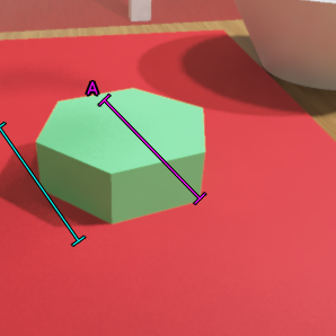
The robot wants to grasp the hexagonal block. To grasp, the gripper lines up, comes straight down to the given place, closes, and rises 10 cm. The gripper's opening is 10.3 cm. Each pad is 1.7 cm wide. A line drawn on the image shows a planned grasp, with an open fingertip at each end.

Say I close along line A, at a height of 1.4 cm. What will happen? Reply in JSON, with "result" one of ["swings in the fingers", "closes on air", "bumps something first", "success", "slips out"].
{"result": "success"}
